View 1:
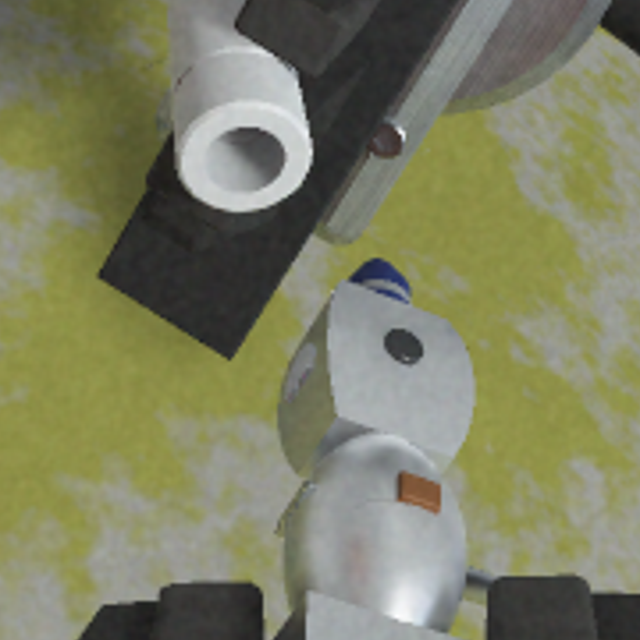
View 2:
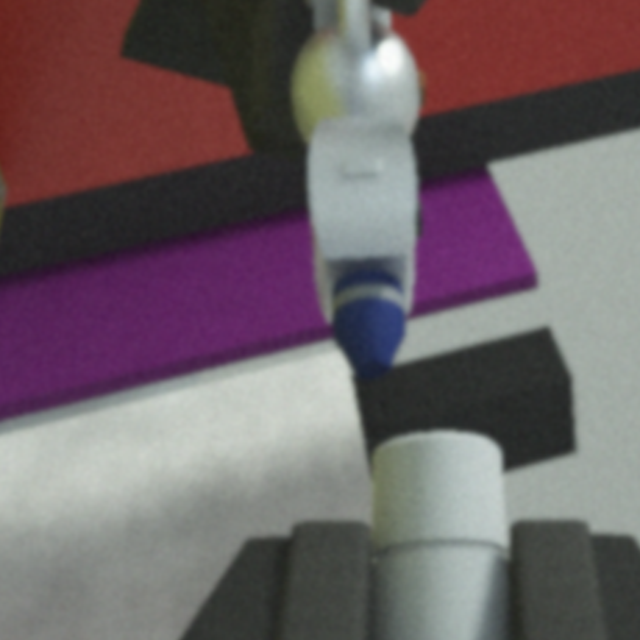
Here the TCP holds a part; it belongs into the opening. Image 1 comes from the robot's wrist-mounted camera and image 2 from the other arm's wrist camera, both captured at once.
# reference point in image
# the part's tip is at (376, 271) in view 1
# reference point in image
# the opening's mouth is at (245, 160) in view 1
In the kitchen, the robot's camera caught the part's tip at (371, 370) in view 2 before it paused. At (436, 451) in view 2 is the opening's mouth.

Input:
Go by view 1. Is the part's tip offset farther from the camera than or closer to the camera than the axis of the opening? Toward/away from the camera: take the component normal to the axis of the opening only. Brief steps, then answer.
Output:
View 1: tip at (376, 271), opening at (245, 160)
View 2: tip at (371, 370), opening at (436, 451)
Let g be the gap along the axis, d the offset away from view 1's camera, and s the offset to the right in view 1
s ≈ 8.4 mm
In view 1 it looks 10.5 mm out along the axis: 0.58 g + 0.81 d - 0.06 s = 10.5
In view 2 it looks 5.6 mm out along the axis: 0.96 g + 0.17 d + 0.22 s = 5.6
Solving: g = 1.7 mm, d = 12.4 mm
So: Farther
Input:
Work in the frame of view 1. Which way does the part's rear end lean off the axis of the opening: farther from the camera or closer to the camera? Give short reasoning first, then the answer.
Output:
If it were straight, the part would be seen about 41° from end-on
It's seen about 39° from end-on
Its rear end leans 41 - 39 = 2° closer to the camera, so its tip points farther from the camera
So: Closer
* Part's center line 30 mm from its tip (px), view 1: (375, 583)
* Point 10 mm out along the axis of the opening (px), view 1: (256, 241)
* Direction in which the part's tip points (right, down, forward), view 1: [-0.05, -0.47, 0.88]
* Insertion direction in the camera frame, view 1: [-0.21, -0.48, 0.85]
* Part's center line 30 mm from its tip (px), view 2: (354, 74)
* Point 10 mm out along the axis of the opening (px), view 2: (432, 333)
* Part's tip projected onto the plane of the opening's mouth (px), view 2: (371, 395)
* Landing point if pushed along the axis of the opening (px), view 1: (373, 257)
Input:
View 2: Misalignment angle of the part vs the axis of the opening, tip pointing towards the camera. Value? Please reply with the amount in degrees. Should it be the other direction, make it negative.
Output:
+9
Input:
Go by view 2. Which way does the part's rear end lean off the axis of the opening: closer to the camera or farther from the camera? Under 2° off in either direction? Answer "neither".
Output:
Farther
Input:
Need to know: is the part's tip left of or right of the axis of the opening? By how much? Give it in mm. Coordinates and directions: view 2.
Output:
Left, 4.9 mm
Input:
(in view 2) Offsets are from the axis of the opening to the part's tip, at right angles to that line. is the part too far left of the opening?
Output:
yes
